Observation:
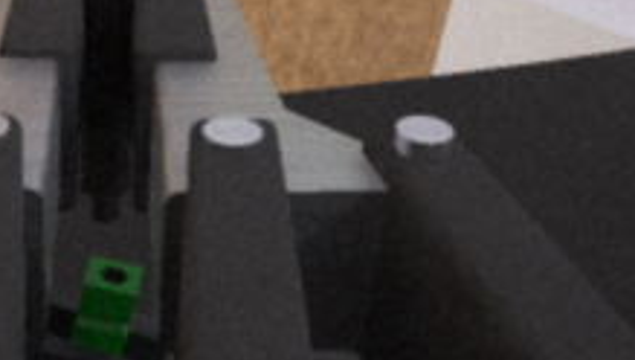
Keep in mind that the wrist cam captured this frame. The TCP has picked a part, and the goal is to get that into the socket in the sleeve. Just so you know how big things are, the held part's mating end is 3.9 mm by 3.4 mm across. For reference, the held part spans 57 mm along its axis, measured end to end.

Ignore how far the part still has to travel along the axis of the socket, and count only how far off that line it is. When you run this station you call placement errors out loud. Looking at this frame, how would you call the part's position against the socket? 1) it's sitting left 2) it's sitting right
1
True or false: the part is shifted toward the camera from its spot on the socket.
True
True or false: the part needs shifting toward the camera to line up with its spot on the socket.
False
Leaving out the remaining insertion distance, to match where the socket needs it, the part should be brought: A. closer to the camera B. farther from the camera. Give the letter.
B
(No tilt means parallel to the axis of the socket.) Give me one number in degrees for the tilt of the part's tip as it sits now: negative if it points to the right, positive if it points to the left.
-9.2°
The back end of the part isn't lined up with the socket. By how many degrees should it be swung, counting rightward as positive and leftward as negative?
+9.2°
